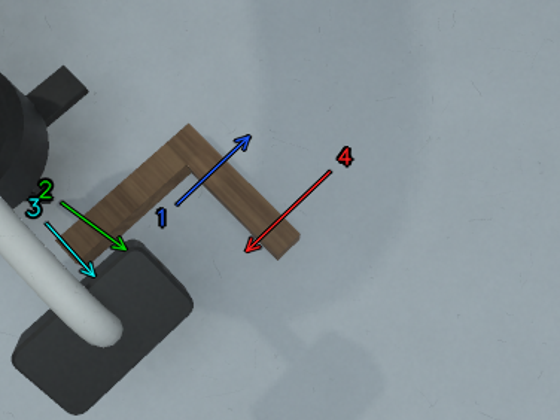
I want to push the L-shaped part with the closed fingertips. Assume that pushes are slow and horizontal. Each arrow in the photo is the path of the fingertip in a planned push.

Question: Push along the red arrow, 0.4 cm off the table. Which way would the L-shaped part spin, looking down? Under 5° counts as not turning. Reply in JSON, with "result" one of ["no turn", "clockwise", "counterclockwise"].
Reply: {"result": "clockwise"}
